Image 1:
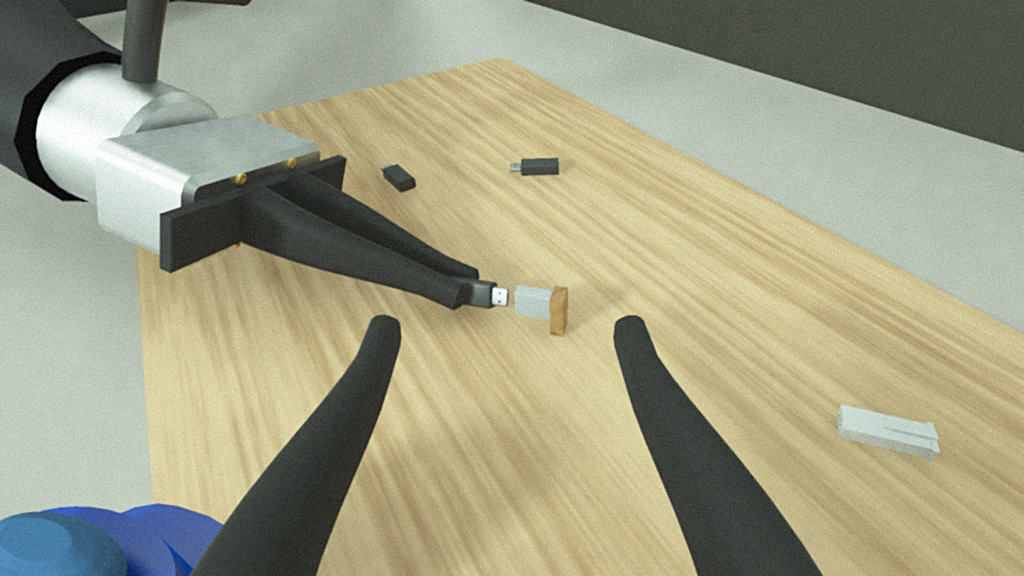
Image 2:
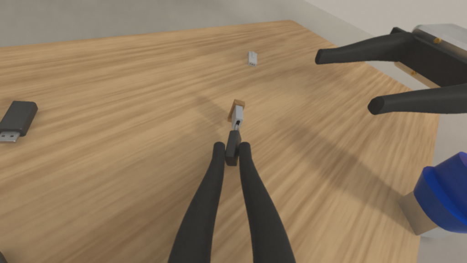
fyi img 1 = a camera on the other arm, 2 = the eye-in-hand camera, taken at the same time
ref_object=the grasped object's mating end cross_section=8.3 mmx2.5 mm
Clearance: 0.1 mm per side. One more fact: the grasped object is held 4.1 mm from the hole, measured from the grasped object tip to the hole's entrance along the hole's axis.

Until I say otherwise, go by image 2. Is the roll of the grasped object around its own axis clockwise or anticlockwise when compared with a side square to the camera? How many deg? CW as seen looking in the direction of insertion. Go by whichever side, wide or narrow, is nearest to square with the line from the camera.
Can't tell exactly from this view: somewhere between 5.0 degrees clockwise and 24.0 degrees anticlockwise. I'd look again from closer, or from another side.
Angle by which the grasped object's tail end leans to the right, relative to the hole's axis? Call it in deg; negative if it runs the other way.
-9.3
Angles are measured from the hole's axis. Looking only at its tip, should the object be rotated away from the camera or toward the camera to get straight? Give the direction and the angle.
Away from the camera, 4.8°
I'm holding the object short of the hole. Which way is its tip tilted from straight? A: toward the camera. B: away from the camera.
A
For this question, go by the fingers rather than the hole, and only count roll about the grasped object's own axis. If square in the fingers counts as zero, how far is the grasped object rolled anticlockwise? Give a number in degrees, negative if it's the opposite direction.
+13.1
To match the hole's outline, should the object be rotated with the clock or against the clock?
with
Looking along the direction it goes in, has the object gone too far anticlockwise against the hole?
Yes
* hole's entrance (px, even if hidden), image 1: (517, 299)
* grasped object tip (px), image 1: (507, 297)
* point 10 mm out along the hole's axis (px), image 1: (494, 296)
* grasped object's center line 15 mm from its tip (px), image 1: (477, 293)
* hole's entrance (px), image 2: (237, 124)
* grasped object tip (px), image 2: (237, 127)
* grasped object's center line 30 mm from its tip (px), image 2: (230, 161)
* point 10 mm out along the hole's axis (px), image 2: (237, 133)
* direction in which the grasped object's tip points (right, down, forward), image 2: [0.16, -0.75, 0.64]
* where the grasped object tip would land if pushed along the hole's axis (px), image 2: (237, 124)
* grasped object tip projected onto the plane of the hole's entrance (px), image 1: (517, 299)
